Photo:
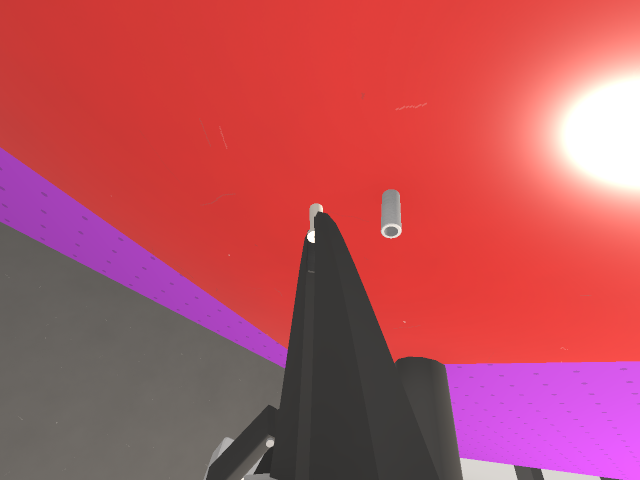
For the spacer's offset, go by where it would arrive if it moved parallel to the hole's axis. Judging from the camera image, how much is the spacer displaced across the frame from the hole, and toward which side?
38.7 mm toward the left

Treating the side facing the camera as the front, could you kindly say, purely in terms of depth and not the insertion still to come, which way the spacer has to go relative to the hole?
Toward the back
